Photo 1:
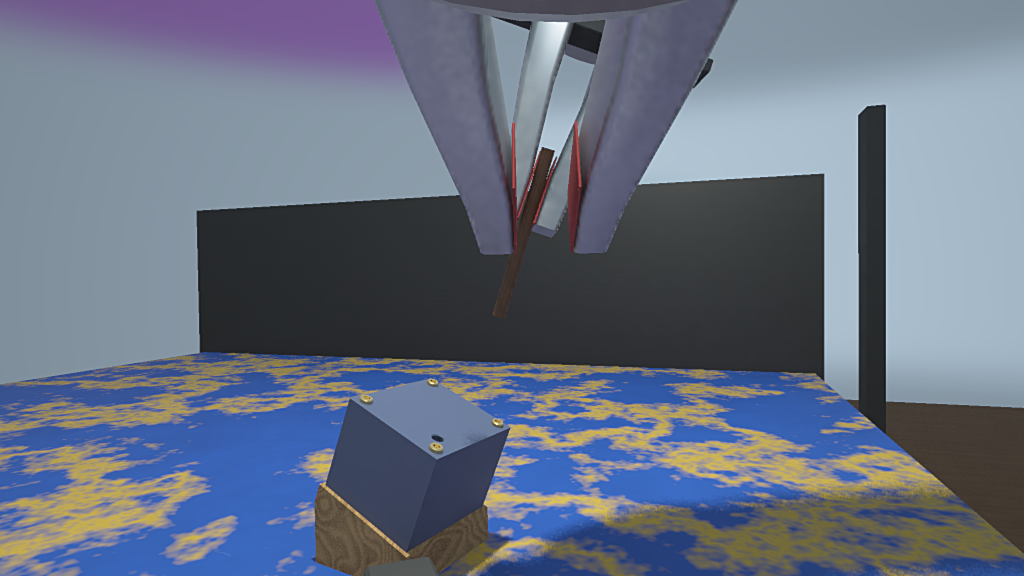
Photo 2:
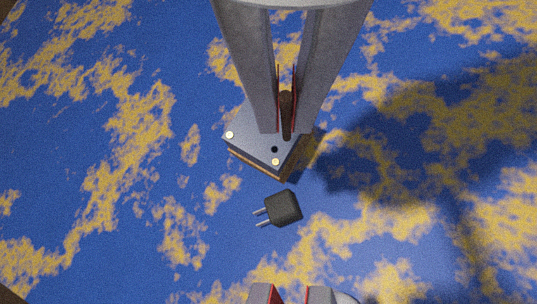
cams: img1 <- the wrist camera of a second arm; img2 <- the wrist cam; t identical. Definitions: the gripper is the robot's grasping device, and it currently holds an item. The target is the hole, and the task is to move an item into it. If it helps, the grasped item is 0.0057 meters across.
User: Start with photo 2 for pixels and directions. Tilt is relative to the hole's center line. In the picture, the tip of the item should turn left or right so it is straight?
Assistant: left
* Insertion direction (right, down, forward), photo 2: [0.03, 0.19, 0.98]
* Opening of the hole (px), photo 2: (274, 149)
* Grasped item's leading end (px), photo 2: (286, 137)
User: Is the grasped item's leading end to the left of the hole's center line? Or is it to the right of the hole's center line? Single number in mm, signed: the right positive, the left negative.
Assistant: 8.8
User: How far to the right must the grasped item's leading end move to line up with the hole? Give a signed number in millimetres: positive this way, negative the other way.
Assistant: -8.8
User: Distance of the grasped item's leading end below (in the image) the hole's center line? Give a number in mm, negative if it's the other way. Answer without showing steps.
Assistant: 5.9
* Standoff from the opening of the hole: 67.3 mm
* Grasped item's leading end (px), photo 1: (498, 315)
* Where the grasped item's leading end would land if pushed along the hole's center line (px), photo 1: (454, 449)
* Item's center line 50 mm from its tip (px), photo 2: (286, 113)
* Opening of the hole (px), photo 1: (438, 437)
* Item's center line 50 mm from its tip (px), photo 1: (531, 205)
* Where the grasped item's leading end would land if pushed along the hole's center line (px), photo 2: (284, 155)
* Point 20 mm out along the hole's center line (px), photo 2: (274, 144)
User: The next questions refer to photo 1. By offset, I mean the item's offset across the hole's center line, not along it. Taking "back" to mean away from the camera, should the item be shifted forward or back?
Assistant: back
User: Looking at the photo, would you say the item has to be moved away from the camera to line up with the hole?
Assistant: Yes
